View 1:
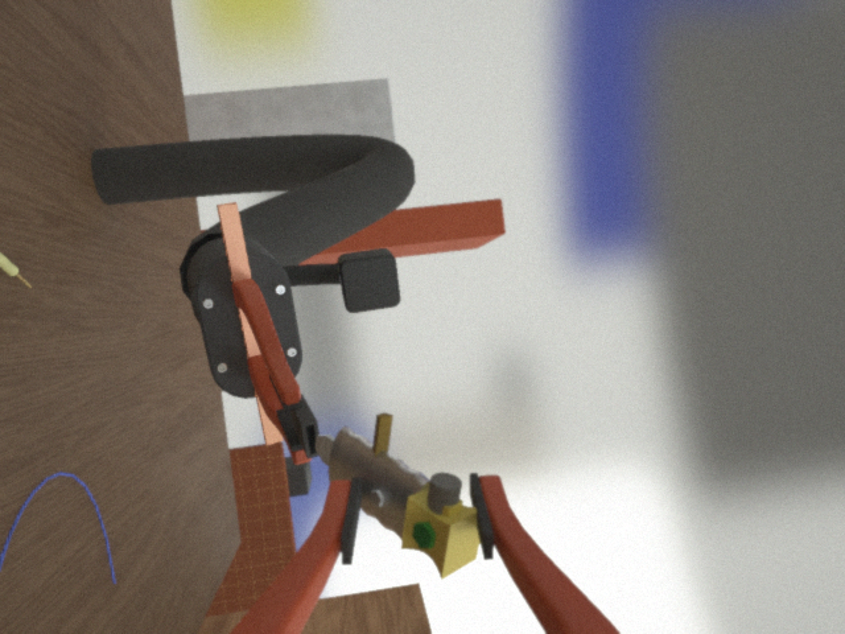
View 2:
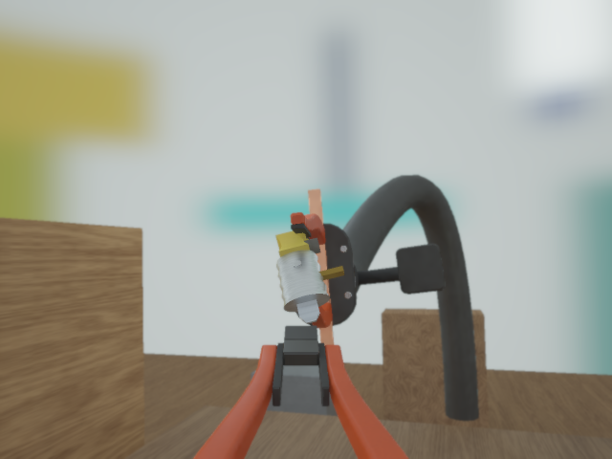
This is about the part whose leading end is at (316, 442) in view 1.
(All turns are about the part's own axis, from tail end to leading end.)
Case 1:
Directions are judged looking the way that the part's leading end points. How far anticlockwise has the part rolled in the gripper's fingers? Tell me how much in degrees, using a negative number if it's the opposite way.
-12.9
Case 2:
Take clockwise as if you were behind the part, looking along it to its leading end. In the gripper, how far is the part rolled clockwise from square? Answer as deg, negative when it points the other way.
+12.9
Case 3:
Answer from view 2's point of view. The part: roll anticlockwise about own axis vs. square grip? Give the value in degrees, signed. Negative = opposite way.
+12.9
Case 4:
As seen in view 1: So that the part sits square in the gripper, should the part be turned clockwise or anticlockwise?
anticlockwise
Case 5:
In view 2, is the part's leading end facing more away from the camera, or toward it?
toward
